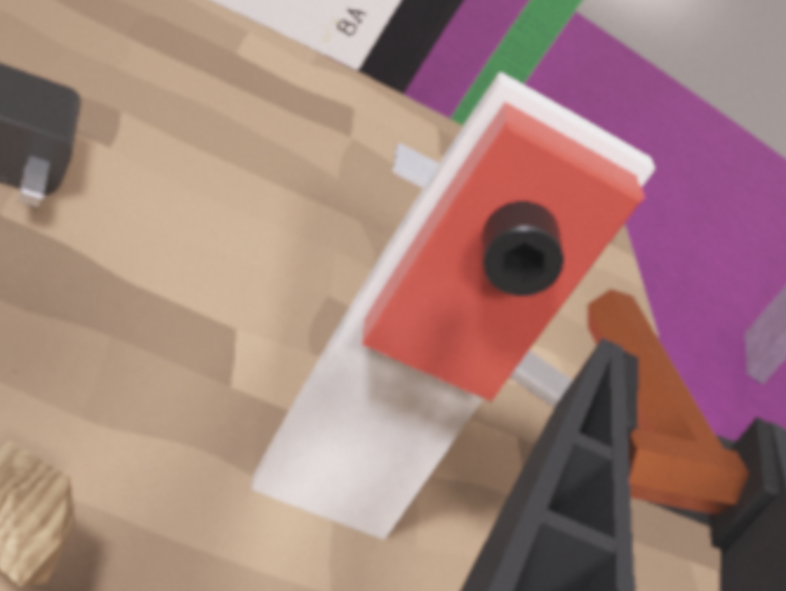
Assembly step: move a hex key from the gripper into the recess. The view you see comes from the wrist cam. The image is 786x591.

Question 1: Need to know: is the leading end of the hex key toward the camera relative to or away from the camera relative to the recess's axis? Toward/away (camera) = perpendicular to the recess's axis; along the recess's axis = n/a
toward
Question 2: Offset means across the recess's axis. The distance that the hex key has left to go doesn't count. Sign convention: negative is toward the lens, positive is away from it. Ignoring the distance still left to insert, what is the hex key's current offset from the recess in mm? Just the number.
-17
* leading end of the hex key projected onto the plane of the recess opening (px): (580, 174)
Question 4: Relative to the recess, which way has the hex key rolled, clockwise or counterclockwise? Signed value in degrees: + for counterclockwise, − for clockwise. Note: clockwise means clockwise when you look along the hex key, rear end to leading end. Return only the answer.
4
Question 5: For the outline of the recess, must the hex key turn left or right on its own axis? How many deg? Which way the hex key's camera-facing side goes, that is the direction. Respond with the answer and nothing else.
right, 4°
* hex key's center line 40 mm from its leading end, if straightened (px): (650, 494)
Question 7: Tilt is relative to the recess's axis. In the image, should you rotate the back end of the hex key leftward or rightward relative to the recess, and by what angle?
Leftward, 11°
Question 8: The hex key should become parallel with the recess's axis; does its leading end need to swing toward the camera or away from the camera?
away
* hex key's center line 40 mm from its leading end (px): (710, 492)
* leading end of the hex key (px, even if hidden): (609, 309)
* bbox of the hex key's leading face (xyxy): [589, 290, 628, 327]
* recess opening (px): (523, 263)
